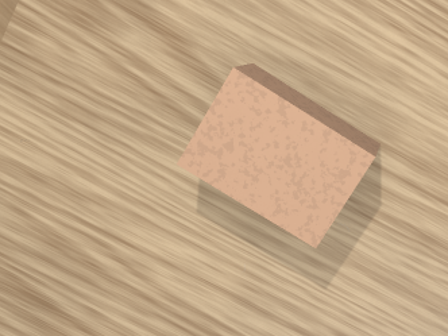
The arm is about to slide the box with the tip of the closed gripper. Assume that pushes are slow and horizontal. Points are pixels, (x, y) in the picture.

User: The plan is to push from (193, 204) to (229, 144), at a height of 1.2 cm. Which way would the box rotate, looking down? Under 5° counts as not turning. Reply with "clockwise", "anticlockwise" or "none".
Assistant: clockwise

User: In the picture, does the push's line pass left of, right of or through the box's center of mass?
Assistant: Left of it

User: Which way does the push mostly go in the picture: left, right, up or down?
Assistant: up
